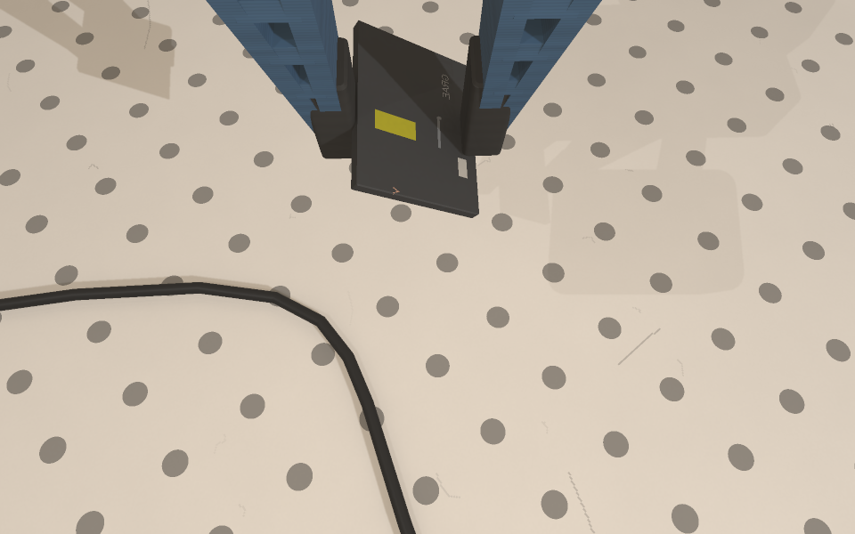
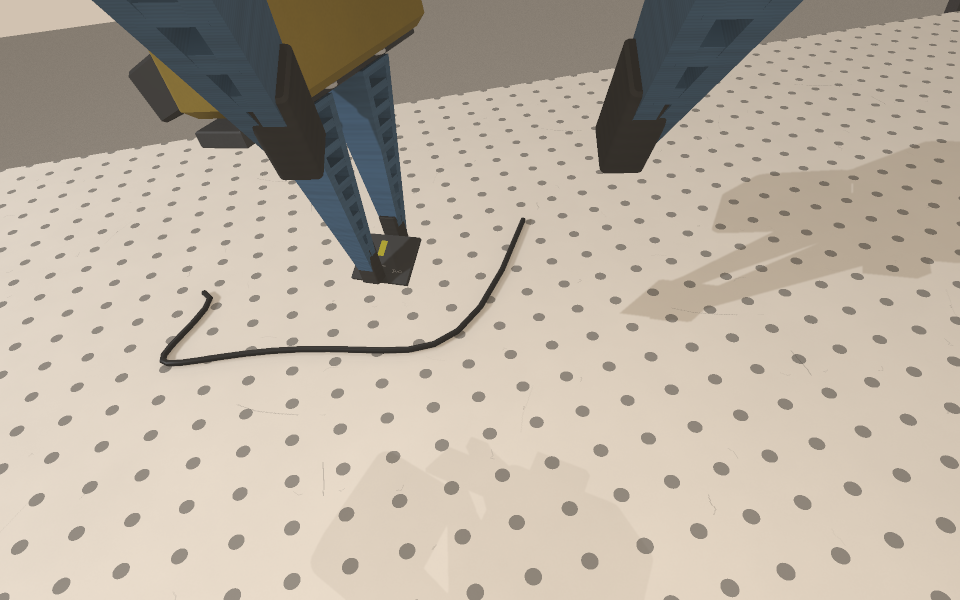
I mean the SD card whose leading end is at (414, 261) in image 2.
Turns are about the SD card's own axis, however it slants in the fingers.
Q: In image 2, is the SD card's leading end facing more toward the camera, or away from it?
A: Toward
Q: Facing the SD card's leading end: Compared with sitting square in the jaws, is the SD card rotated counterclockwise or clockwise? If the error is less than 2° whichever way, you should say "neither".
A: Counterclockwise
